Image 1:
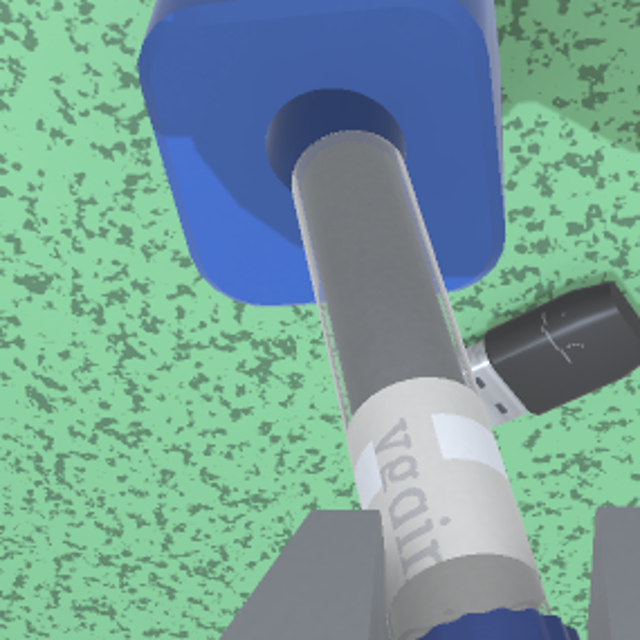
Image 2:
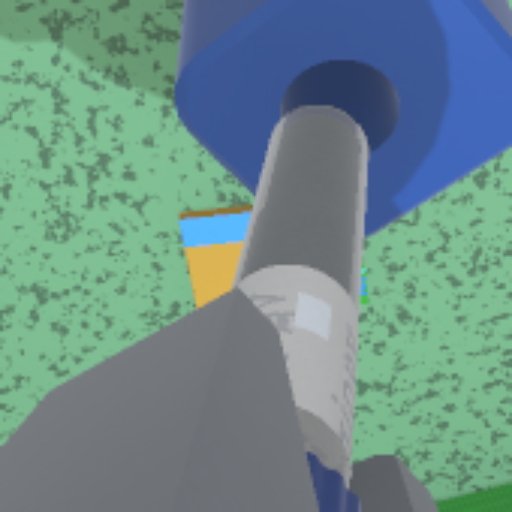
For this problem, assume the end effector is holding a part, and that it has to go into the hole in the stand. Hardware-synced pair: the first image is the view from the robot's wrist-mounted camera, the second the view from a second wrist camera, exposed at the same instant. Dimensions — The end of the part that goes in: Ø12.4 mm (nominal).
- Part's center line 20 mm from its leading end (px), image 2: (307,222)
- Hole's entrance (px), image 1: (335,149)
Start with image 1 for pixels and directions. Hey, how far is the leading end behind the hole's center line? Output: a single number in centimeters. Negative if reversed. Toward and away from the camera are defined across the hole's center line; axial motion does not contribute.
-0.28
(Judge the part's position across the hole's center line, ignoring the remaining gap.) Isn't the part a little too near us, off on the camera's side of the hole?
Yes
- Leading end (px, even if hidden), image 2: (319,147)
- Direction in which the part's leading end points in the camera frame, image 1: [-0.20, -0.69, 0.70]
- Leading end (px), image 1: (347,175)
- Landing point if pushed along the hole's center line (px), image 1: (352,130)
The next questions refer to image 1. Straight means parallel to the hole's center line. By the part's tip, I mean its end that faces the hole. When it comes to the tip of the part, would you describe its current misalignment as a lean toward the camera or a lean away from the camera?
Away
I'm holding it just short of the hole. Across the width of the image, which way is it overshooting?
To the right.
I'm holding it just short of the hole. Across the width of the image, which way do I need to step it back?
To the left.
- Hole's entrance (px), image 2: (339,111)
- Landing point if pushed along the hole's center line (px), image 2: (315,110)
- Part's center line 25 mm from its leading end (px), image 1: (388,323)
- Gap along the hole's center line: 0.88 cm
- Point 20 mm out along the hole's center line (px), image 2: (352,203)
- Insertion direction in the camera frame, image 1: [0.02, -0.71, 0.71]
